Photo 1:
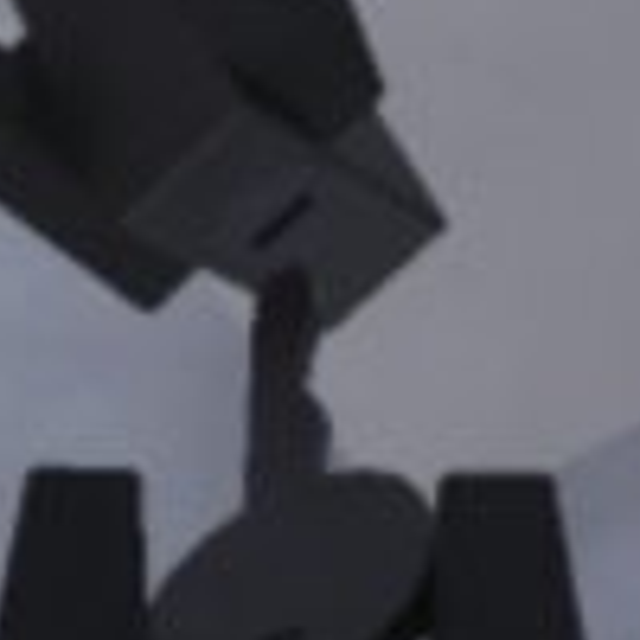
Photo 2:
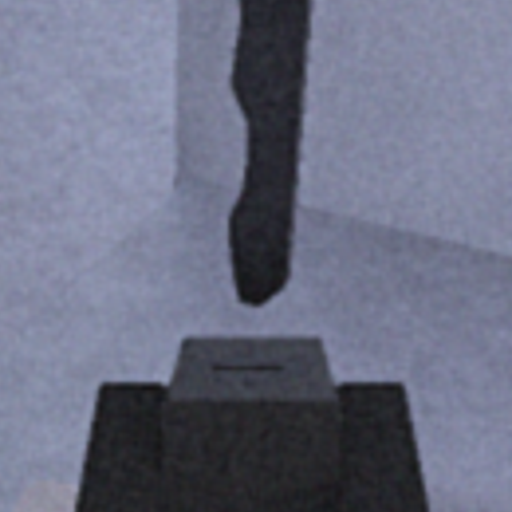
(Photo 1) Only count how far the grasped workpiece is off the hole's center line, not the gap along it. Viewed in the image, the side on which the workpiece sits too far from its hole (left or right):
Left
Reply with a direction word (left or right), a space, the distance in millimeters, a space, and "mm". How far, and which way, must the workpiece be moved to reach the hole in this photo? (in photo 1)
right 1.3 mm
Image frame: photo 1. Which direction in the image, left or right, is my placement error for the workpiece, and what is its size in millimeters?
Left, 1.3 mm
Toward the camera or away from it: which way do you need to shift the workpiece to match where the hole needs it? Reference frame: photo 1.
Away
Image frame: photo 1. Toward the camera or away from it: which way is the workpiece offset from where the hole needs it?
Toward
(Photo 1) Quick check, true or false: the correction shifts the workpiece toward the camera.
False
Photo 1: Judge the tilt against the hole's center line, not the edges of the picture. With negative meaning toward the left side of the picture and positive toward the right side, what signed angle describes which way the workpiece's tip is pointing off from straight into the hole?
+13.3°
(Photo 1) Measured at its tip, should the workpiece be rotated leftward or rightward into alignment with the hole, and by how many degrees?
Leftward, 13.3°
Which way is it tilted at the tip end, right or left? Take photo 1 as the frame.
right
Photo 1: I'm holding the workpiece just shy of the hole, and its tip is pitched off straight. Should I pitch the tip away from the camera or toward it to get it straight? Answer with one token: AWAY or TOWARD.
TOWARD
